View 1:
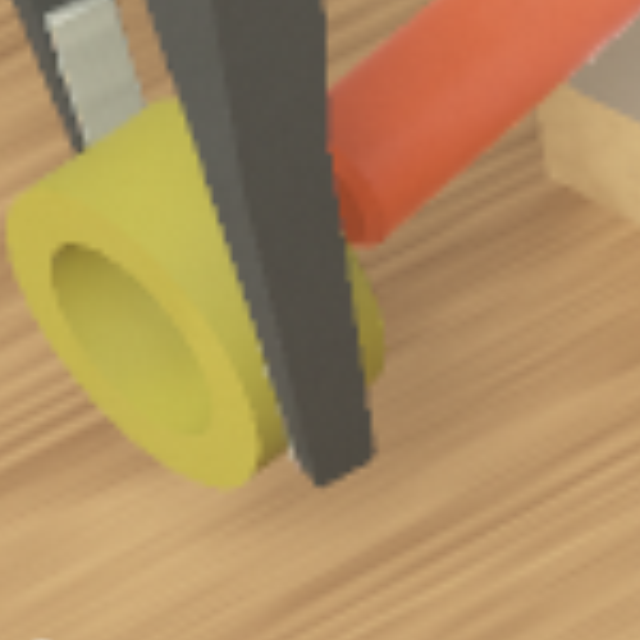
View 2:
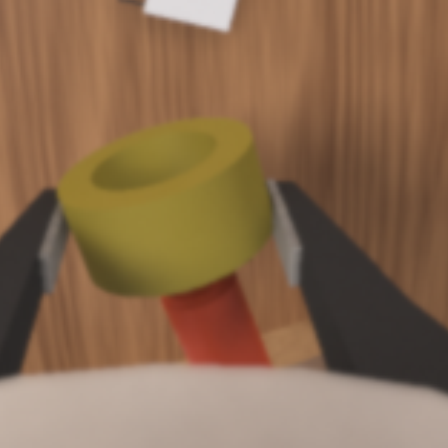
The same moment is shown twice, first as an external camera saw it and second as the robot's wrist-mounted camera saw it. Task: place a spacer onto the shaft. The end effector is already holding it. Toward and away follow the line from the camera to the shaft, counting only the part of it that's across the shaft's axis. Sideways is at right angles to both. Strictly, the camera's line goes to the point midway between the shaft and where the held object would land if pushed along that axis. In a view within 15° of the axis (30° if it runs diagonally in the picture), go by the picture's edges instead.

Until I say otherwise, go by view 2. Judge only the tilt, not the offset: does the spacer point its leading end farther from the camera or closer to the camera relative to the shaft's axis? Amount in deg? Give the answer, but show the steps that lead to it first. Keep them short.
If it were straight, the spacer would be seen about 65° from end-on
It's seen about 63° from end-on
Its back end leans 65 - 63 = 2° closer to the camera, so its leading end points farther from the camera
Answer: 2° farther
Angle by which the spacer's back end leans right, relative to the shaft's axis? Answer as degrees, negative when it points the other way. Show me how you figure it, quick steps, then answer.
Leading end at (180, 242)
10 mm back along its center line: (166, 198)
If it were straight, that would be at (162, 199)
The difference has a component of 3.8 px right
At about 5.14 px/mm, that's 3.8 / 5.14 = 0.7 mm
Its back end leans asin(0.7 / 10) = 4° that way, so its leading end points left
Answer: 4
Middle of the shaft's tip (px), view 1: (319, 196)
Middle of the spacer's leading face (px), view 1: (261, 246)
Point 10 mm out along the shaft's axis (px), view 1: (256, 250)
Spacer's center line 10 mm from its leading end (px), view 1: (192, 296)
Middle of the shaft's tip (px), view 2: (195, 280)
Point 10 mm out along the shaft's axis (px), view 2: (178, 239)
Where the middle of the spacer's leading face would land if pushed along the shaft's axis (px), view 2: (196, 279)
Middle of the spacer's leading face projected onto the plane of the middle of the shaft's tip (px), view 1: (318, 197)
